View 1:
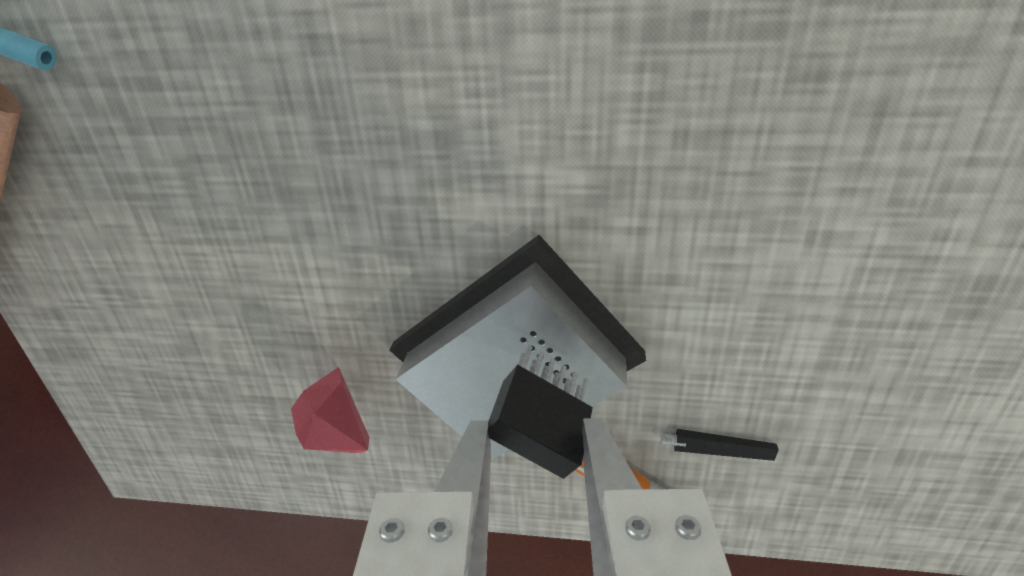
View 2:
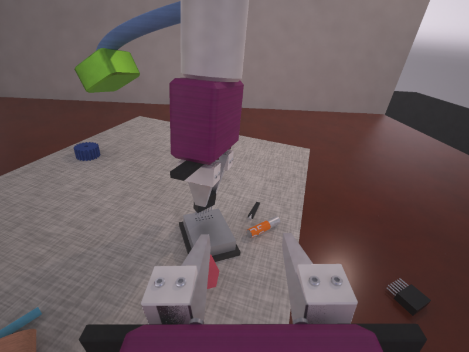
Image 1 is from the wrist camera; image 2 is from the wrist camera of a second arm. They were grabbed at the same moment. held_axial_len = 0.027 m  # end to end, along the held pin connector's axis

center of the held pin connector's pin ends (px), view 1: (554, 367)
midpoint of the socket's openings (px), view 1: (548, 358)
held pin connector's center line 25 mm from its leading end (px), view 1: (533, 444)
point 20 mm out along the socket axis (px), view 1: (542, 409)
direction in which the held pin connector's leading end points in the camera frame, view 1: [0.26, -0.61, 0.75]
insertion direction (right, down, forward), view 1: [0.13, -0.52, 0.84]
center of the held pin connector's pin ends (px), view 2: (203, 212)
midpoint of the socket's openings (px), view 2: (204, 217)
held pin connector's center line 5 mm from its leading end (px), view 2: (203, 209)
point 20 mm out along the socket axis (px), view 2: (204, 203)
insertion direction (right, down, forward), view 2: [-0.08, 0.86, 0.51]
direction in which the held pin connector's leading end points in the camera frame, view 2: [-0.15, 0.75, 0.64]
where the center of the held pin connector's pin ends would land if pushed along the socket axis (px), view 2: (203, 216)
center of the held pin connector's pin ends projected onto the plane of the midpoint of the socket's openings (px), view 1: (556, 353)
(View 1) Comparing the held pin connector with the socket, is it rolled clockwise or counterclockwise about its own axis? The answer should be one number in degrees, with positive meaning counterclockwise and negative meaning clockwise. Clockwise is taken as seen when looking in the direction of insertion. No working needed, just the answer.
19
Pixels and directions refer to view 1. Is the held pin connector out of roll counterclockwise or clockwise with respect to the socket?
counterclockwise
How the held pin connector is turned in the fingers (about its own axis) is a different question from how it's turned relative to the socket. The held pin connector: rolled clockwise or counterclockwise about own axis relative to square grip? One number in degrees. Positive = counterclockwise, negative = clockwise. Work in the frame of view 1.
-30
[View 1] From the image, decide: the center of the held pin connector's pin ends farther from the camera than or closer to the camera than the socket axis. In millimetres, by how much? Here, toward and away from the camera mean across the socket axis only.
closer, 1.8 mm
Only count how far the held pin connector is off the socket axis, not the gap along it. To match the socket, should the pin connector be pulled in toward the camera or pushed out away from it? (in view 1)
Pushed out
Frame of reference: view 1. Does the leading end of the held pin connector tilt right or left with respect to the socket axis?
right
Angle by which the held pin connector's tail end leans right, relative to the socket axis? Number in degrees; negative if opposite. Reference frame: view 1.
-7
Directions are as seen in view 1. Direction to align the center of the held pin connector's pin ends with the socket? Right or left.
left
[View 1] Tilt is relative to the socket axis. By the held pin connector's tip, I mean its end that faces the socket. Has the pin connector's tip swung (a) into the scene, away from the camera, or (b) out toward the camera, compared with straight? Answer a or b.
b
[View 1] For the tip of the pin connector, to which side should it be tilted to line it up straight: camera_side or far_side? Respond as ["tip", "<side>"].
["tip", "far_side"]
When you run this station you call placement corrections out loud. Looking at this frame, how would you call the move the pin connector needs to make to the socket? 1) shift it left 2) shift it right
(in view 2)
2
